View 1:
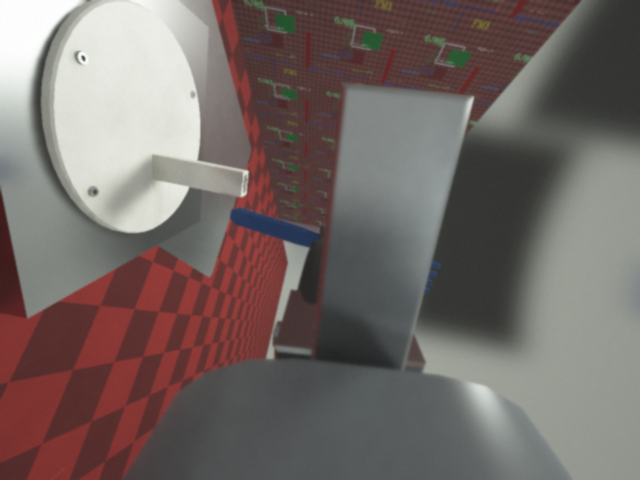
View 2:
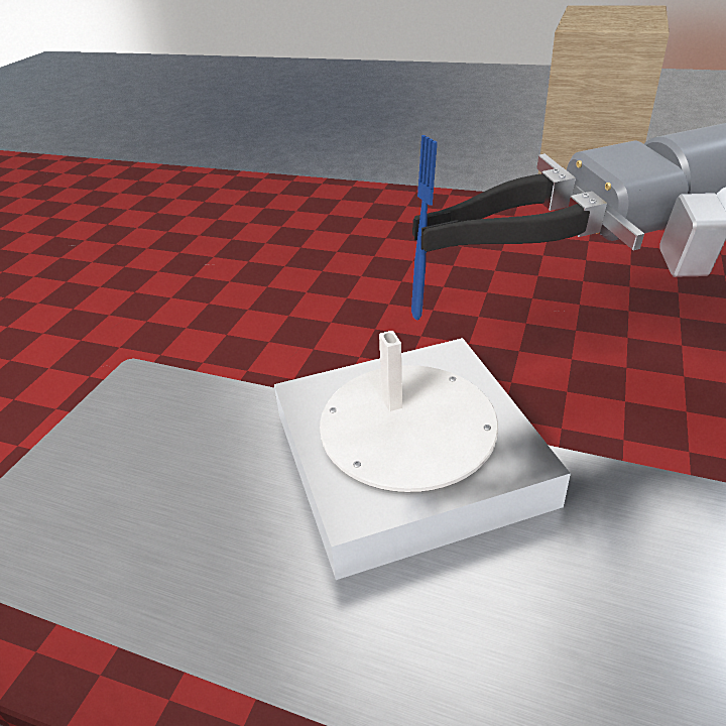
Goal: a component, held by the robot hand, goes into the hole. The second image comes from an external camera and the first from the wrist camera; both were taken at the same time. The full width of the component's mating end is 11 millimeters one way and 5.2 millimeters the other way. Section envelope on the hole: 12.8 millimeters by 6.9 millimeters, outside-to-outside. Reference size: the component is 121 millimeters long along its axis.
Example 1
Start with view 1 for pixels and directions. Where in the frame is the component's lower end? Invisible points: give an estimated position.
[231, 214]
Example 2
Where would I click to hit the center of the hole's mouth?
[244, 184]
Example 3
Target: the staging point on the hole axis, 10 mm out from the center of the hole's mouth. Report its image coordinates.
[260, 187]
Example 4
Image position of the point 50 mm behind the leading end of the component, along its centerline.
[312, 240]
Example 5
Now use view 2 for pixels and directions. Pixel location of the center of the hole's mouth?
[390, 338]
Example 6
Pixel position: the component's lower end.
[416, 317]
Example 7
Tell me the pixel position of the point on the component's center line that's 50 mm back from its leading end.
[421, 250]
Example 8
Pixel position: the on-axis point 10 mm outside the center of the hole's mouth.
[389, 325]
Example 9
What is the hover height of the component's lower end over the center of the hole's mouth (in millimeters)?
1.3 mm
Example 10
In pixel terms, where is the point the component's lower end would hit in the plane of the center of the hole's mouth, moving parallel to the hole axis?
[416, 319]
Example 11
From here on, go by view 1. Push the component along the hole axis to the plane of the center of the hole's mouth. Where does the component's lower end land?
[229, 213]
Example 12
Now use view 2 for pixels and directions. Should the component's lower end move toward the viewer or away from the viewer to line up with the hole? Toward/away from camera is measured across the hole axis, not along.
toward
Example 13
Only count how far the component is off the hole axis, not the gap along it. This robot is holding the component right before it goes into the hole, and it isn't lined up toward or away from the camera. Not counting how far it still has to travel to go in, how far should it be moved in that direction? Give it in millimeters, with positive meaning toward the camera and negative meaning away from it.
+21.7 mm
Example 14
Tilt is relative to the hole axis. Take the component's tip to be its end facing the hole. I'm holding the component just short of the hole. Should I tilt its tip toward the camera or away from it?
Away from the camera.
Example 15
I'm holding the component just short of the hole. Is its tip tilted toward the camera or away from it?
Toward the camera.
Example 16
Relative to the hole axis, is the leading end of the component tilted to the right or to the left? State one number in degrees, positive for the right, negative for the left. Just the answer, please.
-4
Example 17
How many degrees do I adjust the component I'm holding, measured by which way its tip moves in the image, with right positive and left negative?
4°
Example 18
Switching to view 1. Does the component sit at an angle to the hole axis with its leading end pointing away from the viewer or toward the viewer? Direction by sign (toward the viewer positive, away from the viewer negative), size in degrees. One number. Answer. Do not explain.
-5
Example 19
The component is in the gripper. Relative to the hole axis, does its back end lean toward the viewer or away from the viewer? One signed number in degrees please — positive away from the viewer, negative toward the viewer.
-5
